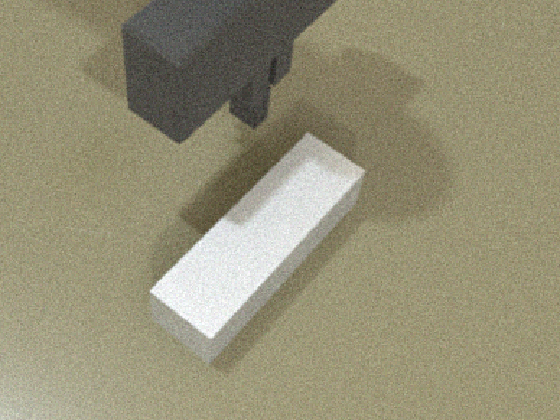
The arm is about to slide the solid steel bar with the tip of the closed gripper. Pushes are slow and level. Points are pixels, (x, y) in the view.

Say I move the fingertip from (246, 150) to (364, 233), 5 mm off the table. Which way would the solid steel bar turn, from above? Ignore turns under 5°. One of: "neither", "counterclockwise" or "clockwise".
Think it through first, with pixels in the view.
In the view, it goes mostly right.
The center of mass is at (260, 243). Projected to the push's height, it's at (259, 253).
The push's line passes above the center of mass.
Pushing right, above the center of mass, turns it clockwise.
Answer: clockwise
